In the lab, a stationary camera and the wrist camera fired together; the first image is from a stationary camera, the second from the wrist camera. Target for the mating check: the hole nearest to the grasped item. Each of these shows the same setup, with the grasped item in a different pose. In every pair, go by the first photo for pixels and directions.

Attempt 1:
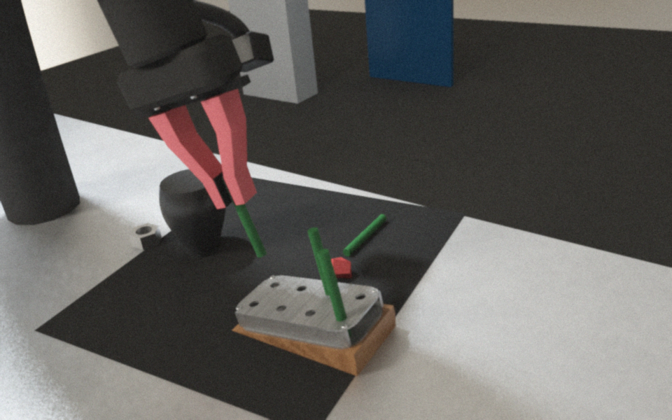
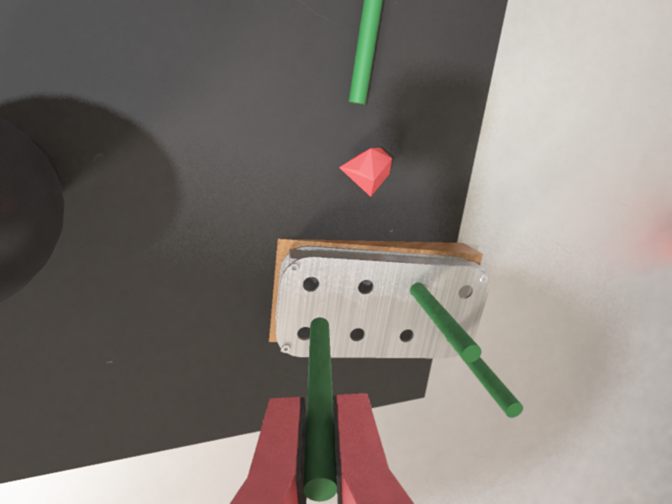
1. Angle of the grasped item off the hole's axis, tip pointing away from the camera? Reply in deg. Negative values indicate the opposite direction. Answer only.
-4
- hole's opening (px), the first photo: (275,284)
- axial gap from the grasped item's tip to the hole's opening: 30.4 mm

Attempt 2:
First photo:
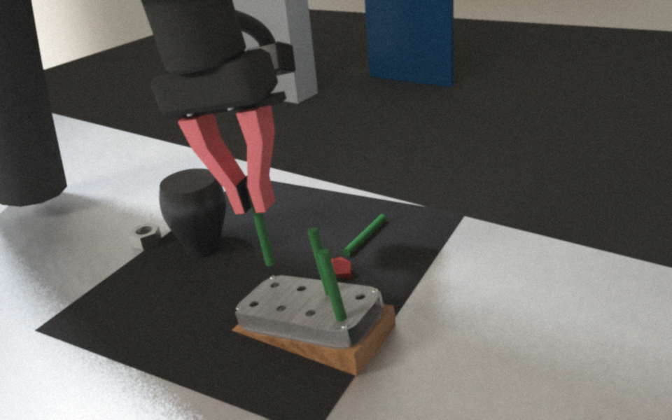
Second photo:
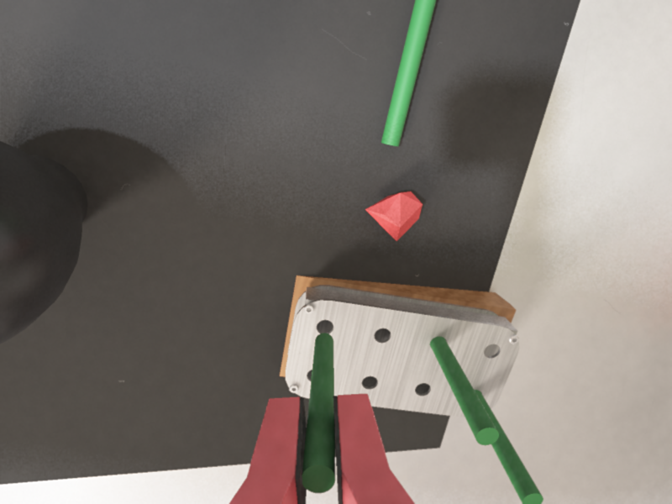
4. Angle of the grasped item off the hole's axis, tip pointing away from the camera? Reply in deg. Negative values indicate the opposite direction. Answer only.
-7
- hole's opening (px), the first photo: (275,284)
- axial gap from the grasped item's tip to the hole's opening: 17.1 mm

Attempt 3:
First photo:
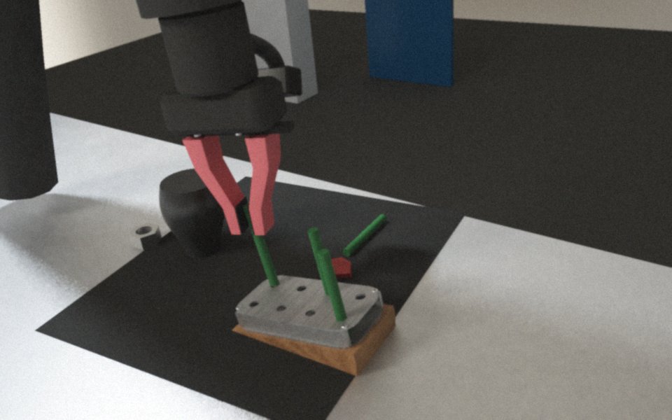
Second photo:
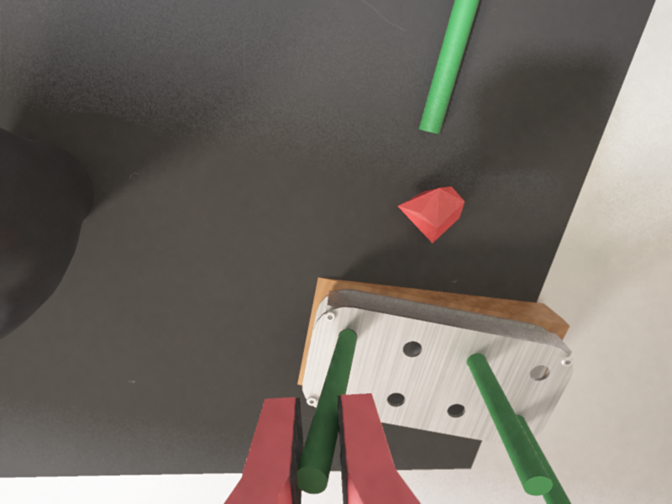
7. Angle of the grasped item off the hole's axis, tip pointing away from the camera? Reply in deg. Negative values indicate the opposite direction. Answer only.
-9
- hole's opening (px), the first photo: (275,284)
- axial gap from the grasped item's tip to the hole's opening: 0.8 mm
